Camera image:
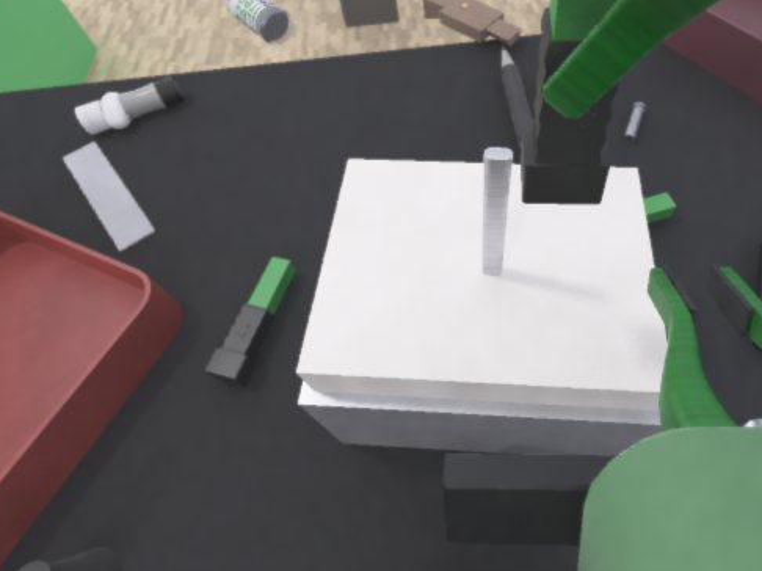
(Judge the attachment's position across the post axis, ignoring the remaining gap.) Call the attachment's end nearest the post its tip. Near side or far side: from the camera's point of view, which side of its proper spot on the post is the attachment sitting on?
Near side
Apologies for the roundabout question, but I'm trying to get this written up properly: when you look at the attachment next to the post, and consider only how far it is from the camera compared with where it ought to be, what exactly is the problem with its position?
It's too close to the camera
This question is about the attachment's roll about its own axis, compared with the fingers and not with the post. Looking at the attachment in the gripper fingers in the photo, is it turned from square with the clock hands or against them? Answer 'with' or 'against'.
against
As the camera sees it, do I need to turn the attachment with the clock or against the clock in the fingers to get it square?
with
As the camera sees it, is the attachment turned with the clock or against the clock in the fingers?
against
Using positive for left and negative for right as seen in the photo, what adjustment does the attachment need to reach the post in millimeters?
+15.7 mm
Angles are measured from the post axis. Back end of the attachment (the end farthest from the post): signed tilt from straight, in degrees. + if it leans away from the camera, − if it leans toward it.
6°
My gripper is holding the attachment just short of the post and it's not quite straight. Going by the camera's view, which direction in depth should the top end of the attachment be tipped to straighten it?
Toward the camera
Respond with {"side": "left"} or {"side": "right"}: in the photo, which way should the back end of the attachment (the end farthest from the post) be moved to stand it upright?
{"side": "right"}
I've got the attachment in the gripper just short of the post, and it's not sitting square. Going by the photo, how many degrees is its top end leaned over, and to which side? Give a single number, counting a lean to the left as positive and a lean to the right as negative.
2°
